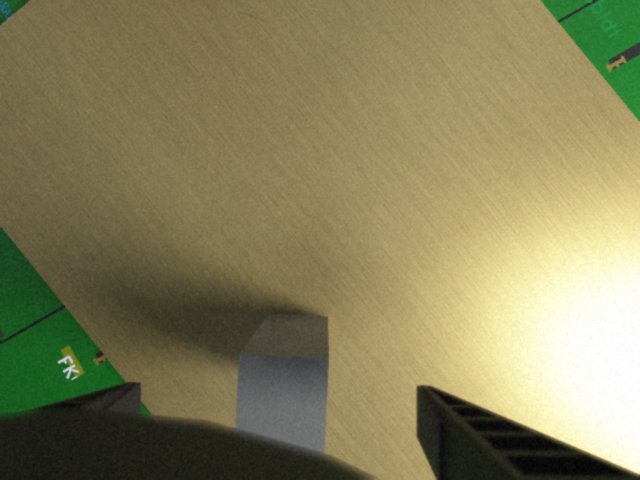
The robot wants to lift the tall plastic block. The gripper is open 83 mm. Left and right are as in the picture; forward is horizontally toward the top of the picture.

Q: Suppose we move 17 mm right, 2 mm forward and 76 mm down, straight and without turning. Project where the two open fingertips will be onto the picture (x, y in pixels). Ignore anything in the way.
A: (246, 337) and (415, 339)

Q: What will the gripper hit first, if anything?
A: Nothing

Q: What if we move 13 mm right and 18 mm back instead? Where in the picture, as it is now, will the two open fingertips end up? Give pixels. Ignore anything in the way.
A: (183, 466) and (458, 470)
